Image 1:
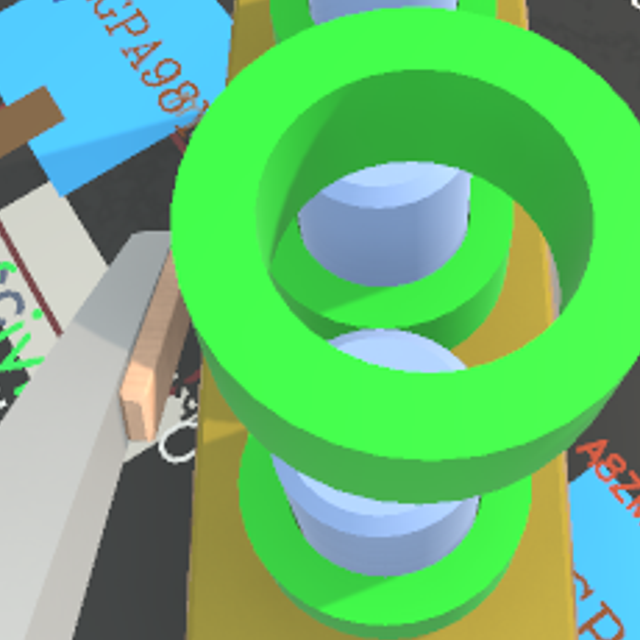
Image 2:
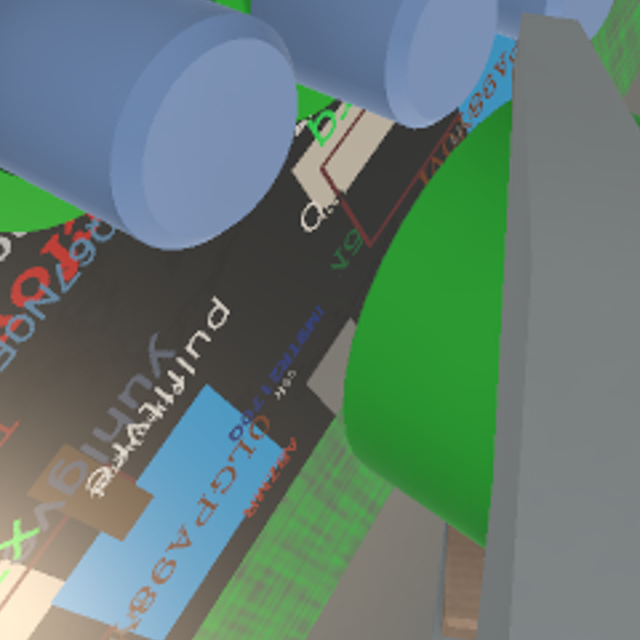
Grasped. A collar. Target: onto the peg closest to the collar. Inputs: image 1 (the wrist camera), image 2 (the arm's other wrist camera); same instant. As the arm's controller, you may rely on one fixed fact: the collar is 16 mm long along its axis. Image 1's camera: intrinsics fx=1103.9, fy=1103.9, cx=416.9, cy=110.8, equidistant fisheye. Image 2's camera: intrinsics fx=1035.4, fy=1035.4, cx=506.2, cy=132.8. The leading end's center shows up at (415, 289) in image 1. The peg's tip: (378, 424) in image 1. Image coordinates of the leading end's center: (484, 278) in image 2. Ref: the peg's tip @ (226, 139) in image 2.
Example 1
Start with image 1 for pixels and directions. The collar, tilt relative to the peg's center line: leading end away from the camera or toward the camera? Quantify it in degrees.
Away, 3°
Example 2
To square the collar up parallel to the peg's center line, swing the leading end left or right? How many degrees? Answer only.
Right, 3°
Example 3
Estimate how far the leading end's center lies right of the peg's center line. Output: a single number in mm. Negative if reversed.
4.3
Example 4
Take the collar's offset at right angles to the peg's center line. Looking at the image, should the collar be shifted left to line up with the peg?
Yes
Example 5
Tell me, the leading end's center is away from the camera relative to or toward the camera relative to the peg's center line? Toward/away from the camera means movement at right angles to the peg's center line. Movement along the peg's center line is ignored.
Away
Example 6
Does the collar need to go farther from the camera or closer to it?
Closer to the camera, by 2.4 mm.
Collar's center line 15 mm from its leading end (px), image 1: (425, 213)
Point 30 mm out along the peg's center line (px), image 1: (368, 317)
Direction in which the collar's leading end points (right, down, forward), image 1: [-0.05, 0.53, 0.85]
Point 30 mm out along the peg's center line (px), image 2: (471, 248)
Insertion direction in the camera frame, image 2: [-0.85, -0.32, 0.42]
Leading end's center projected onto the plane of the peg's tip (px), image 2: (243, 168)
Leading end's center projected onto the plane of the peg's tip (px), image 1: (415, 402)
